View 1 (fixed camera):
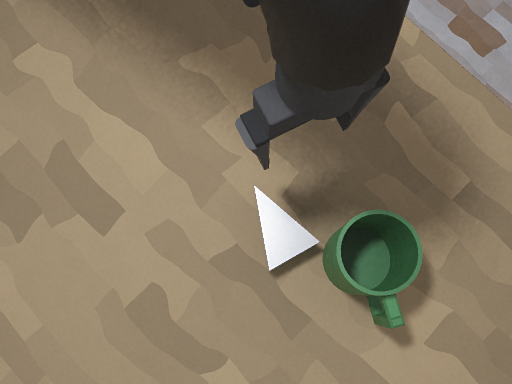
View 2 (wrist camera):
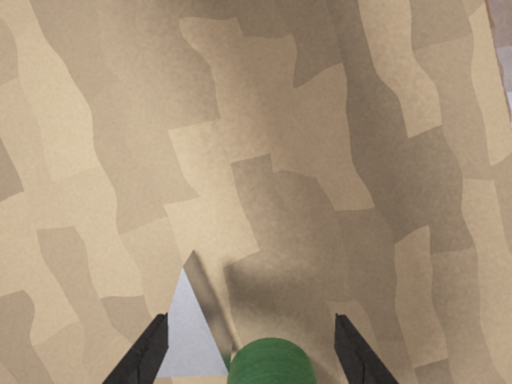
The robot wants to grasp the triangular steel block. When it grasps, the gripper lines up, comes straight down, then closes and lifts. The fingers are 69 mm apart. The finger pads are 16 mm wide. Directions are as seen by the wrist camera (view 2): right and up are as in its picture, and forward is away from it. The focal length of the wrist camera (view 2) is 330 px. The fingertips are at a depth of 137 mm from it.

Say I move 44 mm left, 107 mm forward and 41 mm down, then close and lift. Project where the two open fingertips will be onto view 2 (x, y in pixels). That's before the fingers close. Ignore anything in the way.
[147, 325] and [240, 326]

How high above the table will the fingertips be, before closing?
17 mm

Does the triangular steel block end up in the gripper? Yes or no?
Yes
